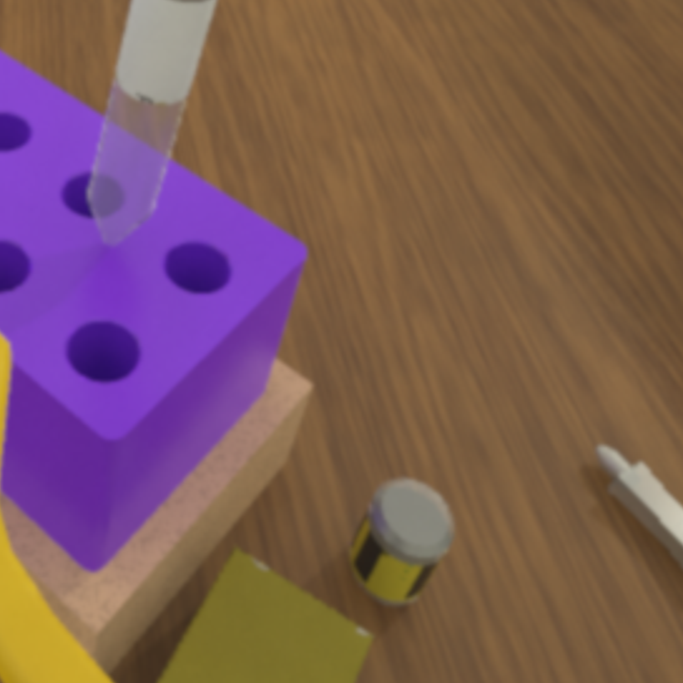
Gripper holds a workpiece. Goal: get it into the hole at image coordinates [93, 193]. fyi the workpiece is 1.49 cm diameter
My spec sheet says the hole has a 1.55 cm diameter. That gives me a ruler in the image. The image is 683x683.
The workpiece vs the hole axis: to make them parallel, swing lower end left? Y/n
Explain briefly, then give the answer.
Lower end at (110, 239)
50 mm back along its center line: (154, 73)
If it were straight, that would be at (131, 66)
The difference has a component of 24.0 px right
At about 5.06 px/mm, that's 24.0 / 5.06 = 4.7 mm
Its tail end leans asin(4.7 / 50) = 5° that way, so its lower end points left
So: No
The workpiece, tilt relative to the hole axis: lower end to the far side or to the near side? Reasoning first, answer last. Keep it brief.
Lower end at (110, 239)
50 mm back along its center line: (154, 73)
If it were straight, that would be at (131, 66)
The difference has a component of 4.0 px to the near side
At about 3.04 px/mm, that's 4.0 / 3.04 = 1.3 mm
Its tail end leans asin(1.3 / 50) = 1° that way, so its lower end points to the far side
So: Far side
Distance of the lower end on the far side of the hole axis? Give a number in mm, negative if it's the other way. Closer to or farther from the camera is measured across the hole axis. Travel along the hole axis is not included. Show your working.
Lower end at (110, 239), hole at (93, 193)
Gap along the axis ≈ 1.9 mm
Pushed straight in, it lands at (110, 244)
Its miss has a component of 48.8 px to the near side
Scale that way ≈ 3.04 px/mm
Offset = 48.8 / 3.04 = 16.1 mm
So: -16.1
